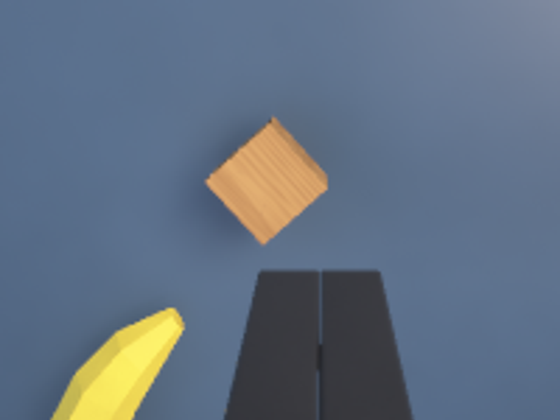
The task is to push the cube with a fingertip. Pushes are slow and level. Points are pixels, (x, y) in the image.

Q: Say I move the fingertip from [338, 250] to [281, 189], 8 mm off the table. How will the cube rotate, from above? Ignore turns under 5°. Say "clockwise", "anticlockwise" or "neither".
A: neither
